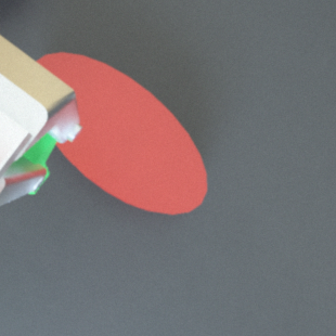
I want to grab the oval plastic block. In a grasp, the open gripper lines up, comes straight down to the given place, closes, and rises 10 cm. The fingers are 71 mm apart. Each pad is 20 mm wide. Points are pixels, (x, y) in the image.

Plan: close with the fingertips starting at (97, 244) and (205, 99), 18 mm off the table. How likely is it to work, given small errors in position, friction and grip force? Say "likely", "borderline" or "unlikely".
likely
